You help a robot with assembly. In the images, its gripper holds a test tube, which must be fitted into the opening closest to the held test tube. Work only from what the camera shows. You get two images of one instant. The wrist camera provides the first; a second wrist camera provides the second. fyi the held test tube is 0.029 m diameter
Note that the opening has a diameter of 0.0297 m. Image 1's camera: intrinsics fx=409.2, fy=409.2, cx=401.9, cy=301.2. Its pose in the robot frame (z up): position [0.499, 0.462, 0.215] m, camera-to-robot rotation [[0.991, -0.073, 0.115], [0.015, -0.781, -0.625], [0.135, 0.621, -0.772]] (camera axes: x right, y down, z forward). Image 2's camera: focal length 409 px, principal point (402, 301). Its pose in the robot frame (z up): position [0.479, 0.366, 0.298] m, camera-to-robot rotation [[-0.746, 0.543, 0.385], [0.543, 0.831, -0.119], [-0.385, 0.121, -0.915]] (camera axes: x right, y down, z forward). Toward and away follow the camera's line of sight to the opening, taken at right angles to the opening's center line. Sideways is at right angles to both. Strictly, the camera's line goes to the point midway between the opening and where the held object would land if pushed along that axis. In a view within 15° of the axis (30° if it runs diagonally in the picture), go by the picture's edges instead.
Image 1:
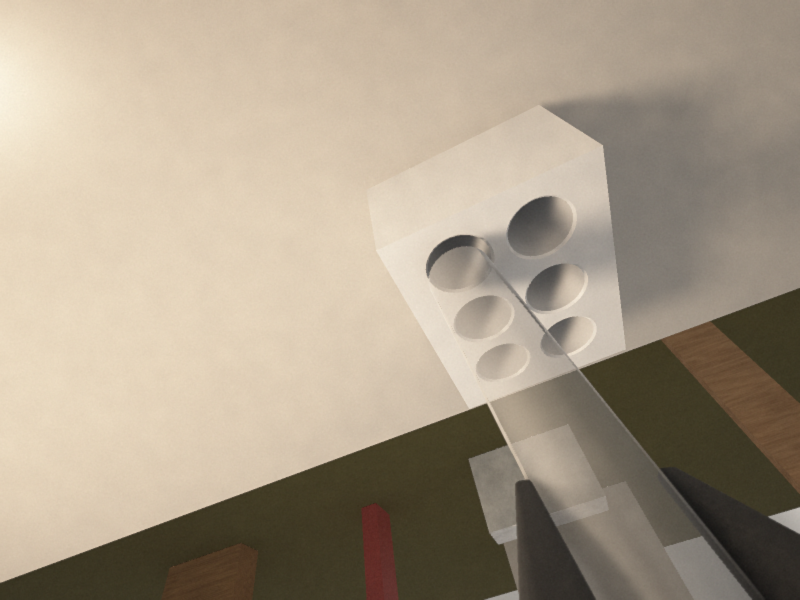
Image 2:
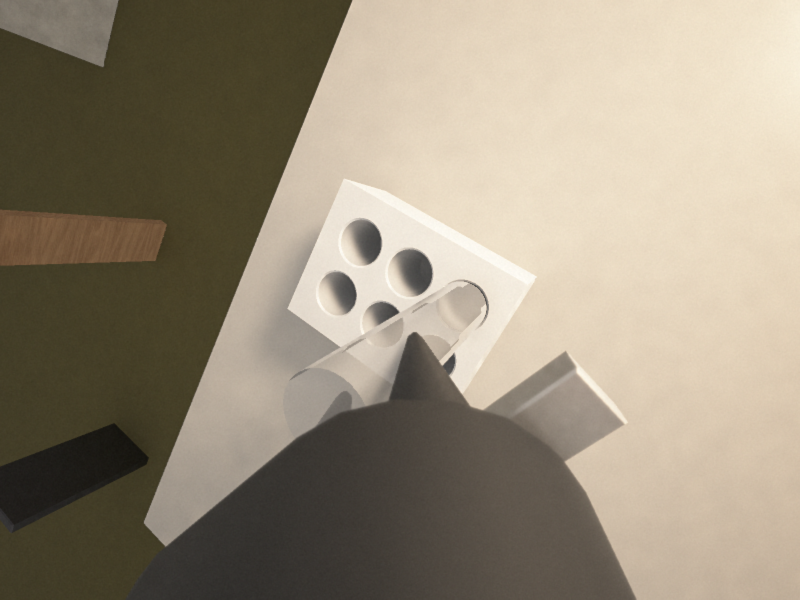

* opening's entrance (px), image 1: (460, 264)
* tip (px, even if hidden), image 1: (459, 274)
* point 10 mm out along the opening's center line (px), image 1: (465, 277)
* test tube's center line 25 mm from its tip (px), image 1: (480, 307)
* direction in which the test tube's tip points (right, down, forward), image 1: [-0.22, -0.56, 0.80]
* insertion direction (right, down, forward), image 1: [-0.14, -0.62, 0.77]
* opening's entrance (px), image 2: (461, 306)
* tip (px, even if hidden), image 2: (461, 306)
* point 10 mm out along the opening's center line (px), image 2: (457, 308)
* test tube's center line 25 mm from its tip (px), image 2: (448, 316)
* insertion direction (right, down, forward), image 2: [0.38, -0.12, 0.92]
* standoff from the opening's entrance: 7.7 mm
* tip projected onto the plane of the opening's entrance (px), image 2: (464, 304)
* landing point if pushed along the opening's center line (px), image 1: (455, 265)
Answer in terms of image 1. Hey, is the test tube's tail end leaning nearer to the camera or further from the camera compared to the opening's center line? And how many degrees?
1.4 degrees nearer
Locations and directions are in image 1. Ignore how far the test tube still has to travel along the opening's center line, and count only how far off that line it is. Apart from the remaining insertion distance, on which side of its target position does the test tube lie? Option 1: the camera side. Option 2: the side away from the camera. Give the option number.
1
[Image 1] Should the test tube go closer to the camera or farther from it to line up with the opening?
Farther
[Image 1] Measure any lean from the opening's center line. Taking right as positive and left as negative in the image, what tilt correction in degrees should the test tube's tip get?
5.8°
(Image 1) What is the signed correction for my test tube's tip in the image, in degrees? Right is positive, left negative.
5.8°
